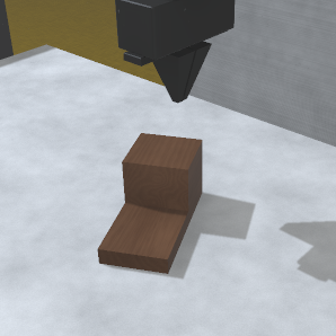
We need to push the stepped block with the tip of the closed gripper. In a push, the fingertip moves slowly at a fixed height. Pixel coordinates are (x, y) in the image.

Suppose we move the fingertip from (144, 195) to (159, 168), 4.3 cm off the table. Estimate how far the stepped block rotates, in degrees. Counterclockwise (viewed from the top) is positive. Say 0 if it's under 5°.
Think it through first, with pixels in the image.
In the image, it goes mostly up.
The center of mass is at (160, 191). Projected to the push's height, it's at (159, 169).
The push's line passes through the center of mass.
Pushing up, through the center of mass, slides it with almost no turn.
Answer: 0
